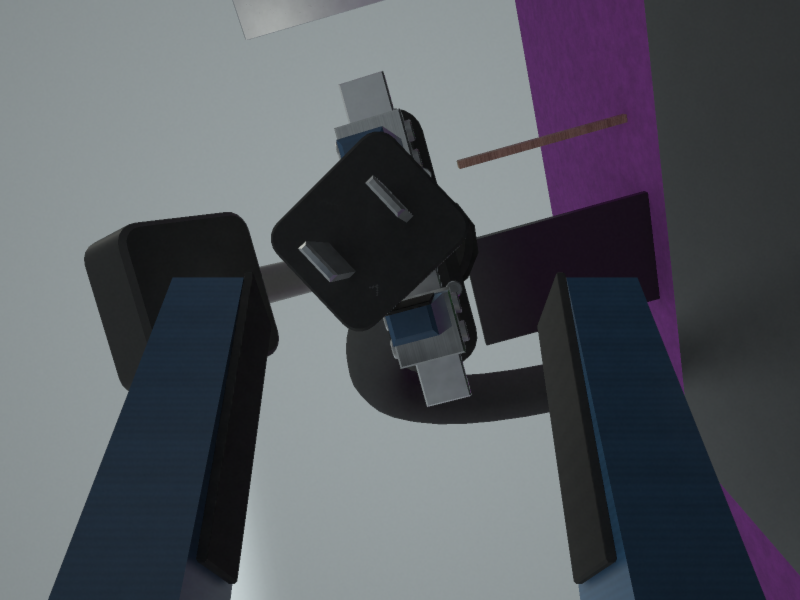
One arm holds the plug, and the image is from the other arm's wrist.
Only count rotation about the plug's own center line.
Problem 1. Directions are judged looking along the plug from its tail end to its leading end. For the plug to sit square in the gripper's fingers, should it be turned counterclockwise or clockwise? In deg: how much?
Counterclockwise, 28°
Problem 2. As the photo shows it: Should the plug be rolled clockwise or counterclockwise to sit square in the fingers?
Clockwise
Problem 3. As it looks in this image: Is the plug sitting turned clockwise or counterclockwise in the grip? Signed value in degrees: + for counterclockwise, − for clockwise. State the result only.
28
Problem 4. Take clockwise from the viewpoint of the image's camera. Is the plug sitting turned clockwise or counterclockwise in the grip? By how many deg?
Counterclockwise, 28°
